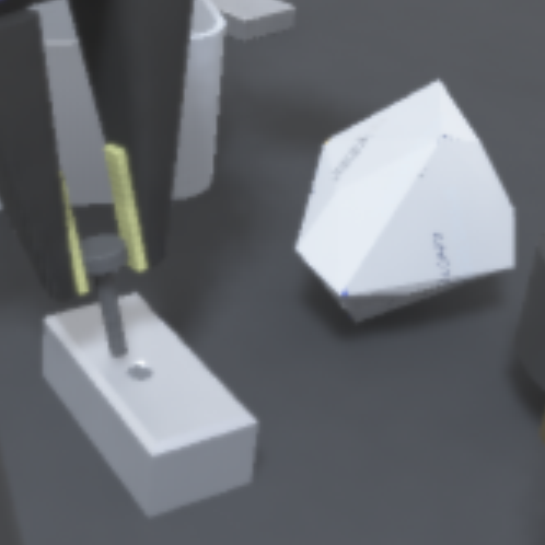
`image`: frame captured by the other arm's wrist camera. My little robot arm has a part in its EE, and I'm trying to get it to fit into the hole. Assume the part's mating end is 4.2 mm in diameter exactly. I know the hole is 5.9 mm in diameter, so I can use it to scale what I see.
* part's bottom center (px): (119, 352)
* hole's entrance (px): (139, 371)
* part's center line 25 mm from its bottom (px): (99, 256)
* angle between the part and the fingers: 0.0°
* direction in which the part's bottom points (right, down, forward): [0.18, 0.91, 0.37]
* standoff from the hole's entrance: 0.25 cm
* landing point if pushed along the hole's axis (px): (118, 361)
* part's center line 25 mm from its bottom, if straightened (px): (122, 261)
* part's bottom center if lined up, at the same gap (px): (140, 362)
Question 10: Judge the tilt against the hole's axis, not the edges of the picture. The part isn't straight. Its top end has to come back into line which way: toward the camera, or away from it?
toward
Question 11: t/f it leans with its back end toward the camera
false
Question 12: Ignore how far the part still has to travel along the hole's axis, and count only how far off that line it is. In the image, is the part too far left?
Yes
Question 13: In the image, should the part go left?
No
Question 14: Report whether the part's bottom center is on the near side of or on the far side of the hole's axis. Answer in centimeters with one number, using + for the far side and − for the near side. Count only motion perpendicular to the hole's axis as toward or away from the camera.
0.34
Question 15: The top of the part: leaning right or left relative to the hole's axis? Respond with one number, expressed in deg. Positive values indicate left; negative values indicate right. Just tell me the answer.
12.2
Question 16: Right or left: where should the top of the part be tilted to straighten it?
right
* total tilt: 14.3°
